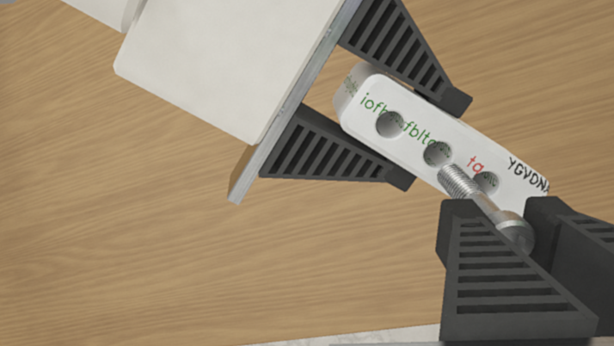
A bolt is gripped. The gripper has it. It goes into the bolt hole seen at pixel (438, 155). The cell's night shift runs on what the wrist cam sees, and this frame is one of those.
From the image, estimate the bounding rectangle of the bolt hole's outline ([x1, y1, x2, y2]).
[423, 141, 453, 169]
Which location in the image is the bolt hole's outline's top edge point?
(440, 141)
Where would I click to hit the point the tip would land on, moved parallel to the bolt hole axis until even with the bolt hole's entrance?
(448, 173)
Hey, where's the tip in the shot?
(449, 174)
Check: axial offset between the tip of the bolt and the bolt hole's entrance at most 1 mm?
yes
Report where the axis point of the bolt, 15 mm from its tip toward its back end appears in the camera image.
(465, 193)
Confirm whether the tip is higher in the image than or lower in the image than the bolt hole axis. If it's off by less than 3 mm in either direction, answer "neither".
lower
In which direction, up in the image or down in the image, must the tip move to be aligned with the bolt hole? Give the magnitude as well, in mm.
up, 7.1 mm
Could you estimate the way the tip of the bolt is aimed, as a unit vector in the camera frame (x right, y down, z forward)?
[0.00, -0.36, 0.93]
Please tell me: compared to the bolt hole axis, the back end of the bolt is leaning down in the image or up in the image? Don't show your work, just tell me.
down
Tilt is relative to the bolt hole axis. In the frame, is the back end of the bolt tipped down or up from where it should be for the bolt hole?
down
